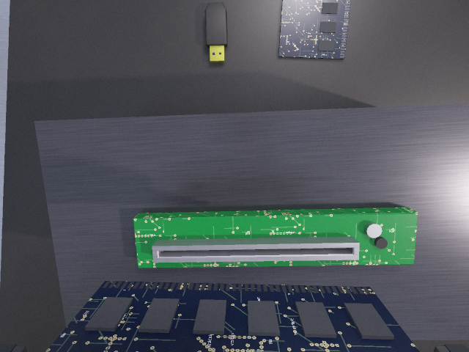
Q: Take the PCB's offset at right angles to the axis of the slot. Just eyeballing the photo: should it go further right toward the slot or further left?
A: It should go further right.
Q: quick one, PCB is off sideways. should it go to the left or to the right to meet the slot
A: to the right
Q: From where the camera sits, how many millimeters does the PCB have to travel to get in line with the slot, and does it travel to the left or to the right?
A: 7.6 mm, to the right
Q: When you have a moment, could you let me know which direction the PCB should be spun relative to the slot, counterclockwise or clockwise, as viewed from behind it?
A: Counterclockwise
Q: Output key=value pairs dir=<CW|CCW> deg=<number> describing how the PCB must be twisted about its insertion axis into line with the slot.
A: dir=CCW deg=2.2
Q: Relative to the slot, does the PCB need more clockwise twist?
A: No.
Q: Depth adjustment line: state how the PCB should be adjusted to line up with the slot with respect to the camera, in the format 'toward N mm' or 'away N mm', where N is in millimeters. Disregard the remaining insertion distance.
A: away 5.4 mm
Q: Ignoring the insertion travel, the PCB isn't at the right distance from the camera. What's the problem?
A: It's too close to the camera.
